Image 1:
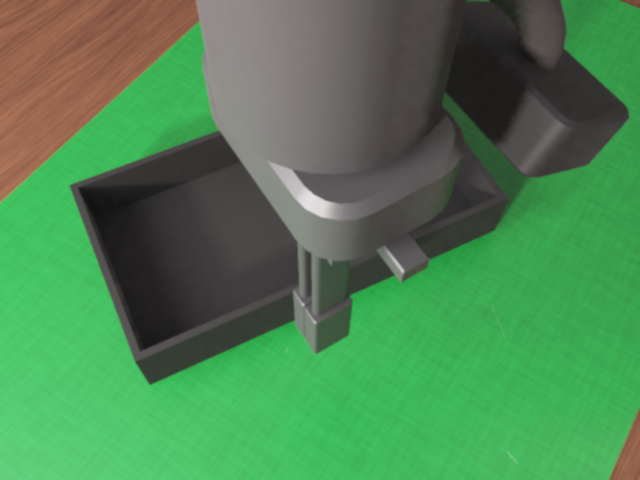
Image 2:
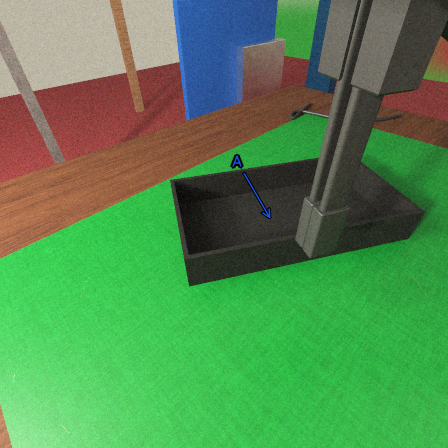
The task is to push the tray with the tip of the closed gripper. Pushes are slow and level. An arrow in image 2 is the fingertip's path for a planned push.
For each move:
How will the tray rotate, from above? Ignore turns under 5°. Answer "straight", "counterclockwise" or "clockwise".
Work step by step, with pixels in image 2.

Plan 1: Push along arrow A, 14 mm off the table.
Center of mass: (282, 213)
Path: (244, 173) to (269, 217)
Looking along the push, its line passes 18 mm right of the center of mass.
Pushing on the right turns it counterclockwise.
Answer: counterclockwise
